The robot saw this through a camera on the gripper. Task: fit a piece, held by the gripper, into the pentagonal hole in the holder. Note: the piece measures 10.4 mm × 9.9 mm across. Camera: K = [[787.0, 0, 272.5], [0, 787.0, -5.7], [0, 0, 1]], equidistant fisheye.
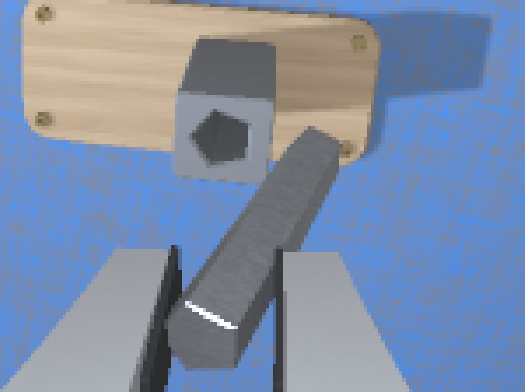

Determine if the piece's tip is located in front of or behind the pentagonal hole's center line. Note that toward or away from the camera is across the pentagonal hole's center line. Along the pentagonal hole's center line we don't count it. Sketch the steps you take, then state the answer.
Tip at (316, 152), pentagonal hole at (222, 140)
Gap along the axis ≈ 12.3 mm
Pushed straight in, it lands at (314, 126)
Its miss has a component of 17.5 px toward the viewer
Scale that way ≈ 4.68 px/mm
Offset = 17.5 / 4.68 = 3.7 mm
=> in front
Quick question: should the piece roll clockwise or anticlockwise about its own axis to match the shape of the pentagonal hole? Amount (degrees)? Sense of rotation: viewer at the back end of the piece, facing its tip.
1° clockwise
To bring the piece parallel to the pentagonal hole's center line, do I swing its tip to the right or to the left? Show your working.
Tip at (316, 152)
50 mm back along its center line: (222, 304)
If it were straight, that would be at (333, 318)
The difference has a component of 111.5 px to the left
At about 8.09 px/mm, that's 111.5 / 8.09 = 13.8 mm
Its back end leans asin(13.8 / 50) = 16° that way, so its tip points to the right
=> left
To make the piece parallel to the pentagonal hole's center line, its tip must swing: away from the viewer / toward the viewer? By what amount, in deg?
0°
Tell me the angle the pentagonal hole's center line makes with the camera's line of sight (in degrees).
24
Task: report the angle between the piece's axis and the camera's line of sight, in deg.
27
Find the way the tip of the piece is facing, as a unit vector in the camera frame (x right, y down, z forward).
[0.28, -0.20, 0.94]
